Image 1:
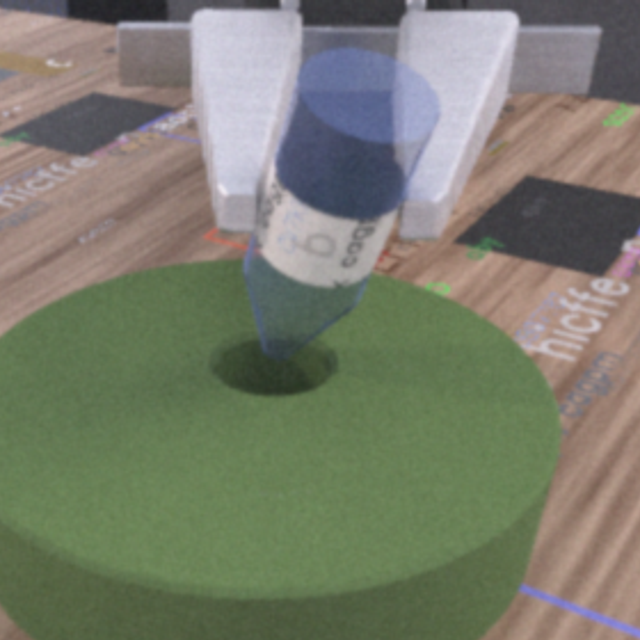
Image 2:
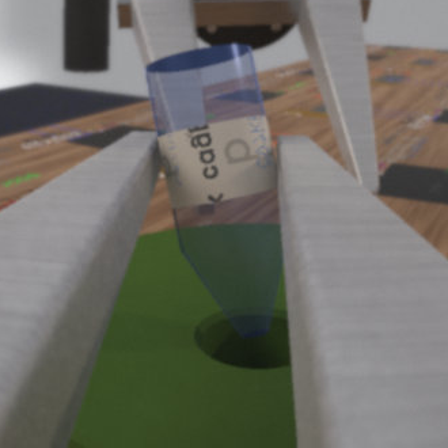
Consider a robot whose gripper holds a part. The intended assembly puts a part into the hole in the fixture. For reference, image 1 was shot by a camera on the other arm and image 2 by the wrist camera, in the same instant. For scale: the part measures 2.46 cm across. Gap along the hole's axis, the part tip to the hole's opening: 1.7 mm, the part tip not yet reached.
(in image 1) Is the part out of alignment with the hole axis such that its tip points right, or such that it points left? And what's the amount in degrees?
Left, 12 deg

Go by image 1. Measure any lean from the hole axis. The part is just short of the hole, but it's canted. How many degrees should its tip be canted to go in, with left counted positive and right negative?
-12°

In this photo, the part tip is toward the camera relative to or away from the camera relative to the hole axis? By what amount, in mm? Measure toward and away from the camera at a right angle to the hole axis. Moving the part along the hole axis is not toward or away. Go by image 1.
Away, 2.0 mm

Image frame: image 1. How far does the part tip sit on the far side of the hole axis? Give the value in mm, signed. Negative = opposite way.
2.0

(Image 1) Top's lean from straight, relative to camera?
17° toward the camera.

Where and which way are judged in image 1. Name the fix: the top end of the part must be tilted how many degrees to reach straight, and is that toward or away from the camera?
17 degrees away from the camera

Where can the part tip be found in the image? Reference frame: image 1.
(276, 349)

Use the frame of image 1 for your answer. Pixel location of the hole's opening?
(273, 361)

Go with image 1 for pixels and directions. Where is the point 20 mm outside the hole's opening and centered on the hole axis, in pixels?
(276, 276)

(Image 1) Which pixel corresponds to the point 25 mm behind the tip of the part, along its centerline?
(307, 265)

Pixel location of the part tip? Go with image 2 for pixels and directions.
(255, 333)

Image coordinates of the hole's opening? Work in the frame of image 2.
(256, 335)

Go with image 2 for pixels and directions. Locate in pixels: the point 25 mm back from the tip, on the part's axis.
(232, 226)

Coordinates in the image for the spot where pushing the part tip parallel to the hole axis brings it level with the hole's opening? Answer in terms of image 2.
(254, 339)

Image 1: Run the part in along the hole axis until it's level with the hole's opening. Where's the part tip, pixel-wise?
(276, 356)
